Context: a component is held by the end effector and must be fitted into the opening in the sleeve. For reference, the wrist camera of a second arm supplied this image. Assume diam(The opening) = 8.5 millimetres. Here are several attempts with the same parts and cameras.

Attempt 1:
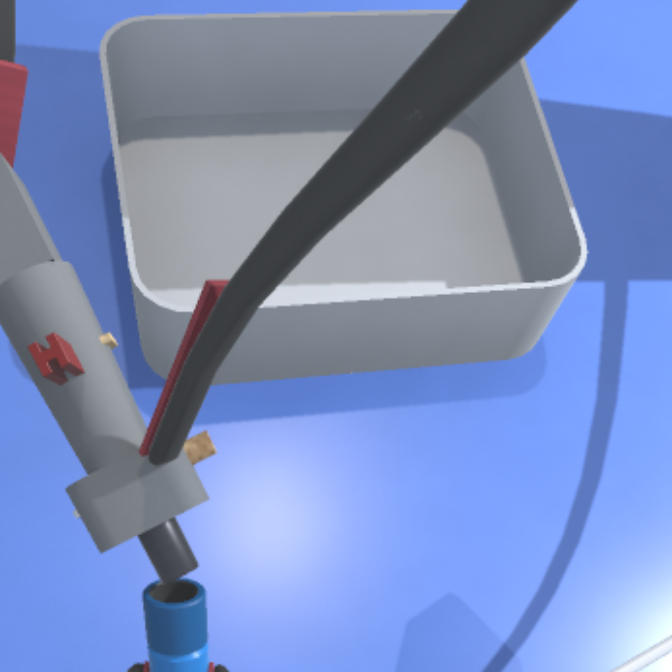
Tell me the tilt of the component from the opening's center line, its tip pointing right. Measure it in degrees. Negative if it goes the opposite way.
24

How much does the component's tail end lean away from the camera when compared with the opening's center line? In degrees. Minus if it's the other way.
22
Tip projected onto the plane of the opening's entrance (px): (182, 595)
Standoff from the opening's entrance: 4.2 mm

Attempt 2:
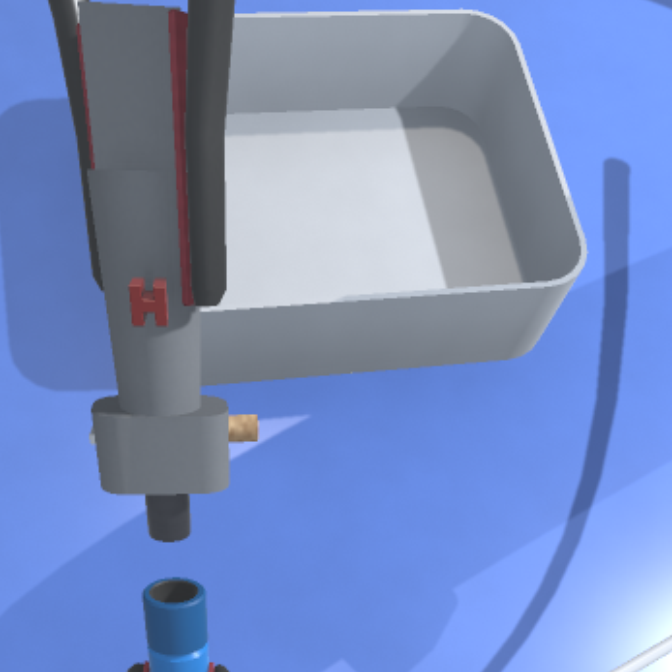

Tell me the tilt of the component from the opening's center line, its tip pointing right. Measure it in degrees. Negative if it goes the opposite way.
0

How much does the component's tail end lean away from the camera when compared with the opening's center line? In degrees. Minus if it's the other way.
0
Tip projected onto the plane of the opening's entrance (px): (174, 591)
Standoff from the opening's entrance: 11.4 mm

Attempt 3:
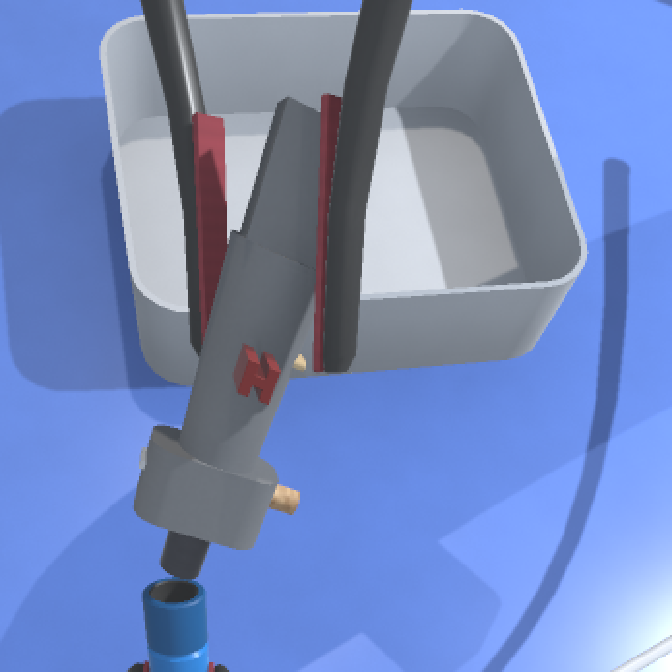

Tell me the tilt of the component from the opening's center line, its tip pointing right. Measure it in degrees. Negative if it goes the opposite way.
-19
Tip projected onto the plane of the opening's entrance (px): (181, 598)
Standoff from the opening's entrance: 5.9 mm

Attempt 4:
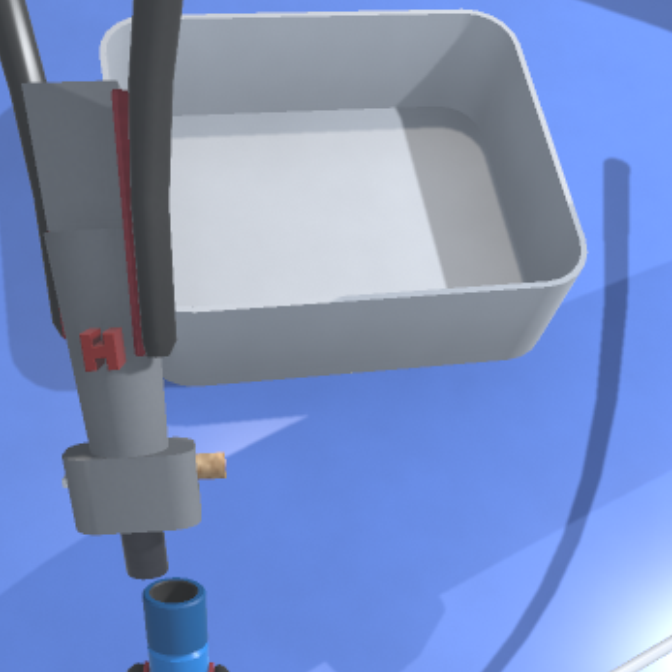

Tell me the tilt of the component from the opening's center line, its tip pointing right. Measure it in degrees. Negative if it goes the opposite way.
3

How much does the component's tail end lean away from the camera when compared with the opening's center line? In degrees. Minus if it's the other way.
5
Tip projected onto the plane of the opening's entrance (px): (150, 595)
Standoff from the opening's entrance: 4.9 mm

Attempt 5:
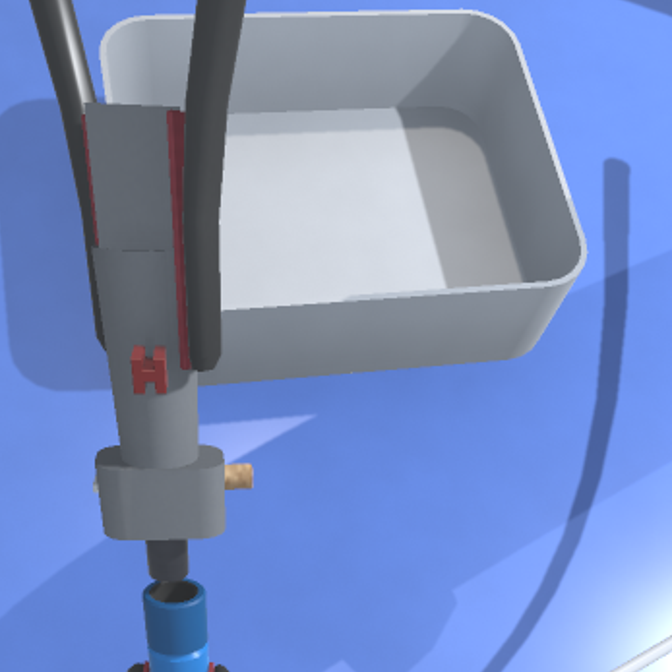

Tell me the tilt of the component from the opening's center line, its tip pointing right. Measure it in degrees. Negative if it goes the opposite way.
0

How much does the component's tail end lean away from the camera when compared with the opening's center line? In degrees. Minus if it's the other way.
0
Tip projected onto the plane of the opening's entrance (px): (170, 587)
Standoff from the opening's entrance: 3.0 mm

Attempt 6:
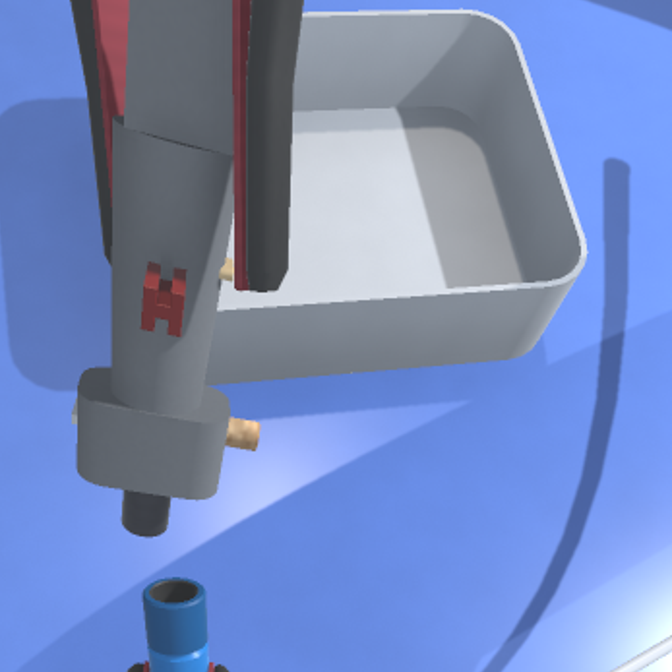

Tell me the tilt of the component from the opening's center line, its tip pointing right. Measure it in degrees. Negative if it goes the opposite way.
-9

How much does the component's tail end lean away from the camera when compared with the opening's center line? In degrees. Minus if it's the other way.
-10
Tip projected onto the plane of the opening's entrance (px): (152, 610)
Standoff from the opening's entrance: 16.1 mm

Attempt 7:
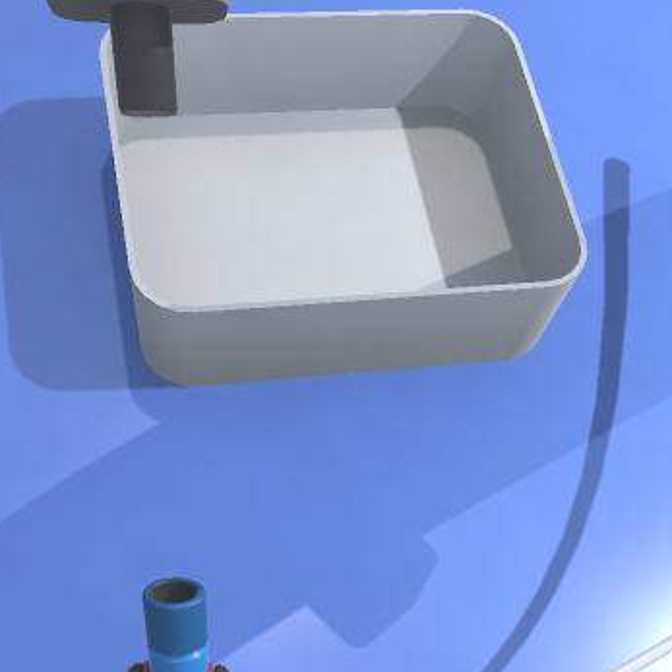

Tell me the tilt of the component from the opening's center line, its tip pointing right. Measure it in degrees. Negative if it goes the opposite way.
2

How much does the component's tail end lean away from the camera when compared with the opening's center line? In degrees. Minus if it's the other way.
2
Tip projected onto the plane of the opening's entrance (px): (180, 587)
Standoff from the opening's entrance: 68.0 mm

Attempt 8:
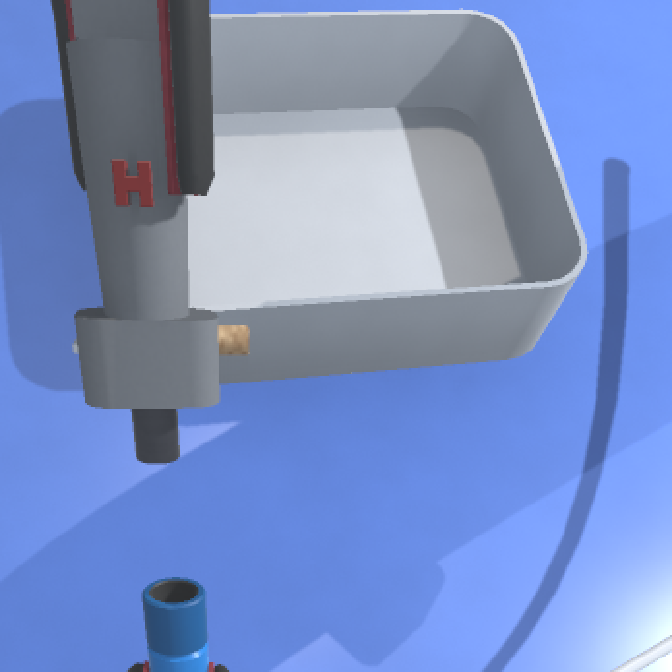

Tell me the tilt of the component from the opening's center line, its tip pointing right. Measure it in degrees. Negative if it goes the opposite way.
0

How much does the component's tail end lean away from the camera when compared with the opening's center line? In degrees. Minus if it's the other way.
0
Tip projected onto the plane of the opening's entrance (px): (167, 582)
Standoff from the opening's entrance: 23.7 mm
